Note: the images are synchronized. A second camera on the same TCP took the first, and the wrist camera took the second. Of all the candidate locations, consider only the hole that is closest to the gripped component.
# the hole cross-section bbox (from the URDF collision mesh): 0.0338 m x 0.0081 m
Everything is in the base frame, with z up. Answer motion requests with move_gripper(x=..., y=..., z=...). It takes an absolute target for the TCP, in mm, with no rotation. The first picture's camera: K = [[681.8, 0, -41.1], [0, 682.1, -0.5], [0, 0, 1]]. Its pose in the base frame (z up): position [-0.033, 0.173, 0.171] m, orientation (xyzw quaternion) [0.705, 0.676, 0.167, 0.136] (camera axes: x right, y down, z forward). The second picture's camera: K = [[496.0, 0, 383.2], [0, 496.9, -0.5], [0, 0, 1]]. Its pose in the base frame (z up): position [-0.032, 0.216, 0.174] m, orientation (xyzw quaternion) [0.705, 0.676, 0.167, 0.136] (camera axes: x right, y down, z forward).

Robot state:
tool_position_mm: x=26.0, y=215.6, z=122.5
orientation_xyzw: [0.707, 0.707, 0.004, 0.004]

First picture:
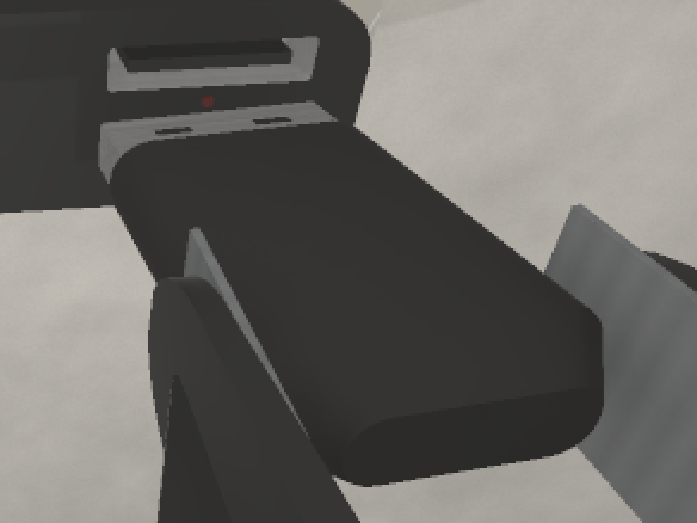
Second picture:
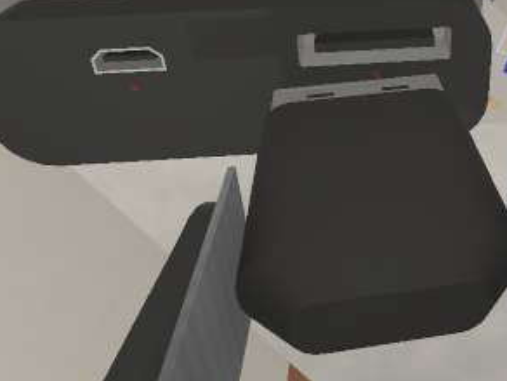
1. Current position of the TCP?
x=26.0, y=215.6, z=122.5
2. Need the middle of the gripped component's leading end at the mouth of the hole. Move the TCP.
move_gripper(x=20.2, y=219.7, z=112.2)
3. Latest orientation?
[0.707, 0.707, 0.004, 0.004]
